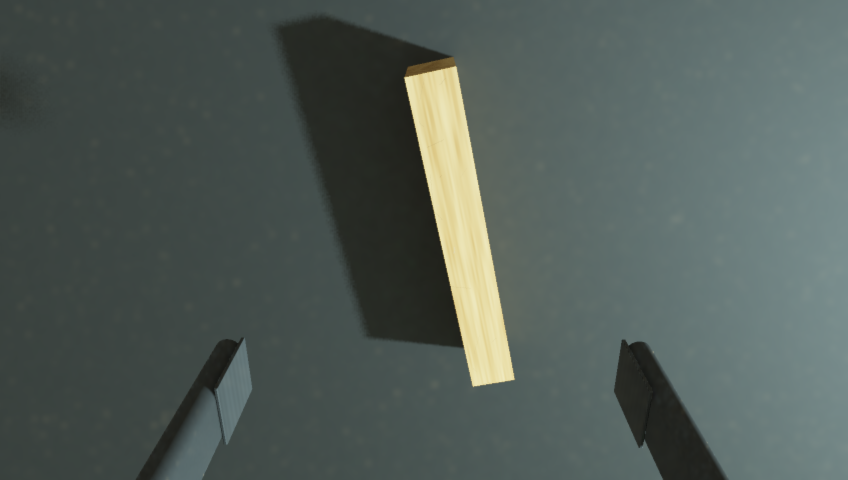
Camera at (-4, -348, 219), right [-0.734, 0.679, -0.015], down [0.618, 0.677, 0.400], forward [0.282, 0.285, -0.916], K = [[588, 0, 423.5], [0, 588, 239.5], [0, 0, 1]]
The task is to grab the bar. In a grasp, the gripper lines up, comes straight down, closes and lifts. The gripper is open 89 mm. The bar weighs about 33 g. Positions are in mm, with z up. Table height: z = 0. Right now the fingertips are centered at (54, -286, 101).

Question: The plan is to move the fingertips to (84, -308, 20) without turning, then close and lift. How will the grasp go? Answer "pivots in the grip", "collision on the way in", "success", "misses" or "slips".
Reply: collision on the way in

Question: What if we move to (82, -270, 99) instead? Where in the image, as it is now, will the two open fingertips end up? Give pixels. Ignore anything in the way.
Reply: (226, 455) and (559, 457)

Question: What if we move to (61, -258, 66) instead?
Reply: (332, 365) and (617, 367)
